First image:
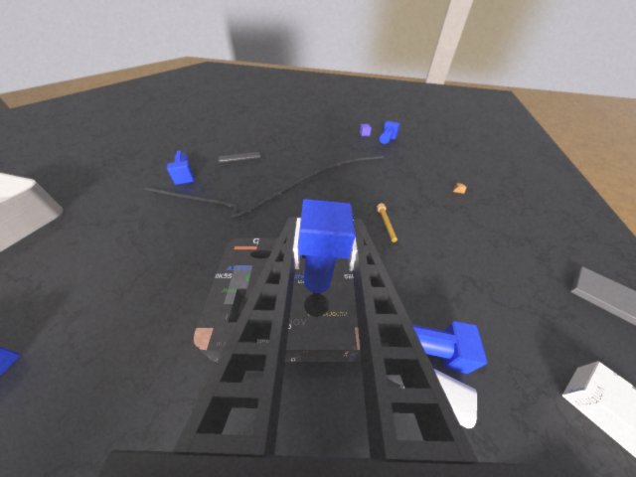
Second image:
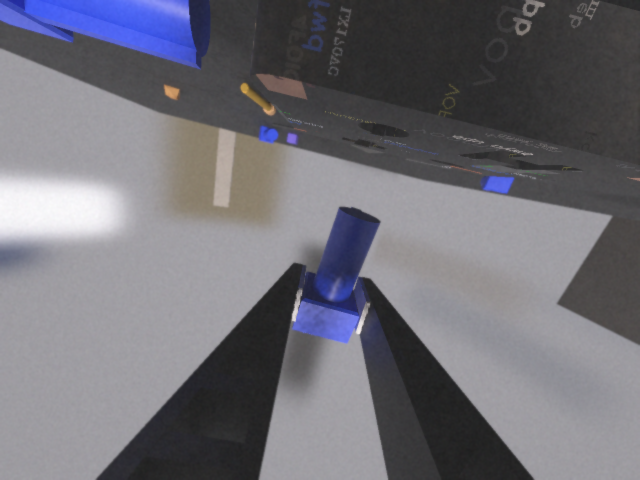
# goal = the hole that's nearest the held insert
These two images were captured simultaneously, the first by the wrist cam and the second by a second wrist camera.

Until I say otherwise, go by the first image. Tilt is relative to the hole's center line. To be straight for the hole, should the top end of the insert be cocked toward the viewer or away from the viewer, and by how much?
Toward the viewer, 2°

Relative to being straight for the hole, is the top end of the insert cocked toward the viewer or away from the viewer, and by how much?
Away from the viewer, 2°

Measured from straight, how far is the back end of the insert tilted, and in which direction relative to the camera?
2°, away from the camera

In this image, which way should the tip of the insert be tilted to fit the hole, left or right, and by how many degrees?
Right, 5 degrees

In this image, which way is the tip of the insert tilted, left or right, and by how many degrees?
Left, 5 degrees
